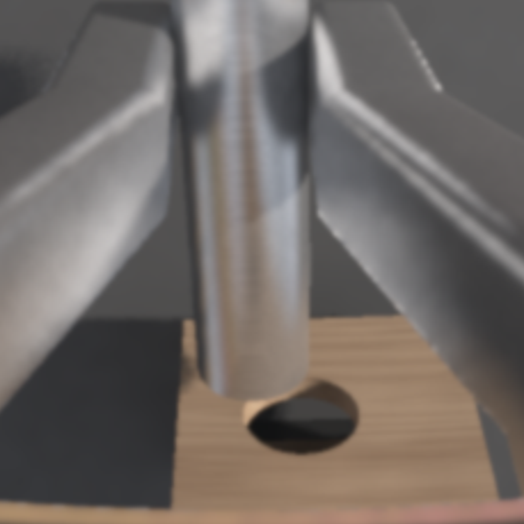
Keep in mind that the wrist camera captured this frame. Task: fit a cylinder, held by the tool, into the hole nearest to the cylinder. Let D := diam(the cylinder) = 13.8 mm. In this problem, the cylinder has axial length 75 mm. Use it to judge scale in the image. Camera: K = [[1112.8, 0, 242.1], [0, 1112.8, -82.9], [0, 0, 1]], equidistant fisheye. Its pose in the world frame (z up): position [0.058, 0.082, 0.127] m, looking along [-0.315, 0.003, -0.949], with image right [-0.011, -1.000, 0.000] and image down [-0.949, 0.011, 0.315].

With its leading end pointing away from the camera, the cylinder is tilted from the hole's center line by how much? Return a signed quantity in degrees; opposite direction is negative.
+1.9

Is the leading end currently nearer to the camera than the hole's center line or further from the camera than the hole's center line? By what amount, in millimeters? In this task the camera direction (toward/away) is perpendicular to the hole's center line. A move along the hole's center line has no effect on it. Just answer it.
1.9 mm further

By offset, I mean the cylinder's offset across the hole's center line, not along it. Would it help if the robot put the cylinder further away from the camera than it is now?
No

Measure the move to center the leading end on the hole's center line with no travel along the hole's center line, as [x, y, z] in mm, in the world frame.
[0.0, -6.0, 2.1]

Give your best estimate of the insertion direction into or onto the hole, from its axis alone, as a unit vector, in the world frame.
[-1.00, 0.00, 0.00]

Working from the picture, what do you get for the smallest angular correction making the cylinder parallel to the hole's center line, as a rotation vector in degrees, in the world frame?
[0, 2, -1]

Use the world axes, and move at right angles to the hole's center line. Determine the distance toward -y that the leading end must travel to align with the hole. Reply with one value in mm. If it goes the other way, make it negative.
+6.0

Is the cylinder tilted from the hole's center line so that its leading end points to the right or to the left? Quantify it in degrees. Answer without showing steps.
1.1° right

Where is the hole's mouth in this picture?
x=301, y=414

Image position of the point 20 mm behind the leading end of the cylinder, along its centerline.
x=248, y=248

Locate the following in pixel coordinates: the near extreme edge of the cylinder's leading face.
x=252, y=401

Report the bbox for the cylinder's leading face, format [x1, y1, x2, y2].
[213, 347, 293, 401]

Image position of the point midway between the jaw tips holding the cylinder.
x=242, y=64

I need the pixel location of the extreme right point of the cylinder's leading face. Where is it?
x=293, y=373

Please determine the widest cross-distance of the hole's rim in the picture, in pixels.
116

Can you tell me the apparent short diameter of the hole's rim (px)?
78

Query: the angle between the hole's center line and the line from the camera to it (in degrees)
46.1

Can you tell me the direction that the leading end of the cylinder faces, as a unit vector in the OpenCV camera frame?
[0.03, 0.94, 0.35]

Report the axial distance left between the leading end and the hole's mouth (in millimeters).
5.3

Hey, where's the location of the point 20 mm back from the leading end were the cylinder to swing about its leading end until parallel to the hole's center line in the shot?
x=252, y=244

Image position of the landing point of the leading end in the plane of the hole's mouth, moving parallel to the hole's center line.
x=253, y=404

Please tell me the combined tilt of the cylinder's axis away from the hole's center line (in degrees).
2.2
